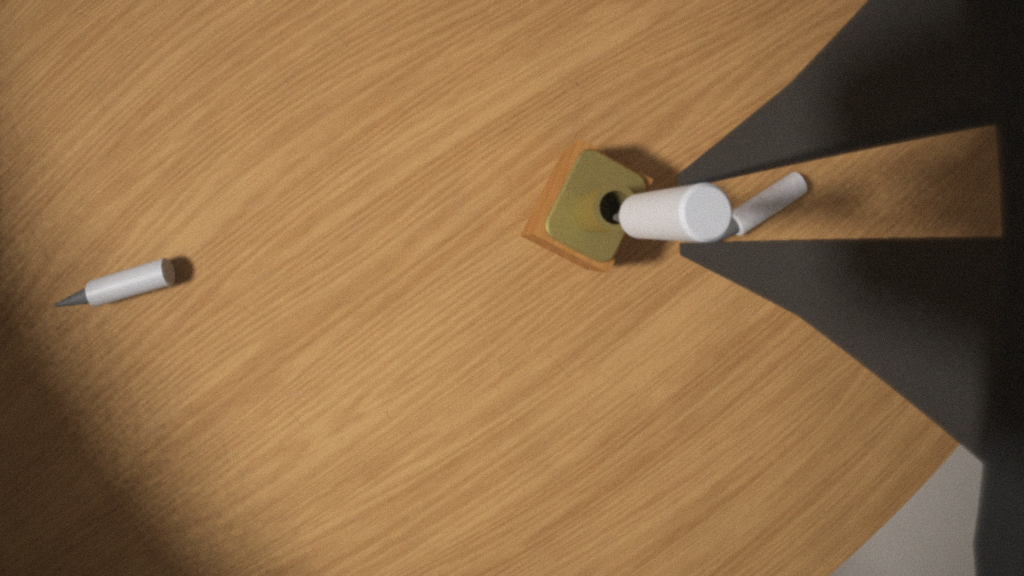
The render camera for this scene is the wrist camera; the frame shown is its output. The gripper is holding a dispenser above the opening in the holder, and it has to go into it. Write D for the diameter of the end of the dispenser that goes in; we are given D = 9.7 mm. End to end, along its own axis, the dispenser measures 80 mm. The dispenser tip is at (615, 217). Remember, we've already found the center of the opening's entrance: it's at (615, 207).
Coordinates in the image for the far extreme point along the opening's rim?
(631, 204)

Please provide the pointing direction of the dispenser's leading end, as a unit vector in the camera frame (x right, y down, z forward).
[-0.11, -0.10, 0.99]

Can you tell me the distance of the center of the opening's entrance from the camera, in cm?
22.4 cm

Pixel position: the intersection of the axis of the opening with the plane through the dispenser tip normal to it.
(621, 206)

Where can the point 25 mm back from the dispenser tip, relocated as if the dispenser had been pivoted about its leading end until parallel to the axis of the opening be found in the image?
(638, 214)

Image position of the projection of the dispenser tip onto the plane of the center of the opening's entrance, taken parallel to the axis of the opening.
(609, 218)

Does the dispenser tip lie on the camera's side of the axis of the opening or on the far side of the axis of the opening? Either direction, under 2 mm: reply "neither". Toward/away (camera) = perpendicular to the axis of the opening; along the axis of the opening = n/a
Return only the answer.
camera's side

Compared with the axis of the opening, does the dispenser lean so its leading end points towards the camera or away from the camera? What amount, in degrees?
2° away

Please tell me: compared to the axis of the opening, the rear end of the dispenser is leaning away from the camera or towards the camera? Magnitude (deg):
2° towards

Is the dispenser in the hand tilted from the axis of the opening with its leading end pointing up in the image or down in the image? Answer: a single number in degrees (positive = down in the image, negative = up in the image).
-1

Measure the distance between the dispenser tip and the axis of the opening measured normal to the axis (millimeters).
4.8
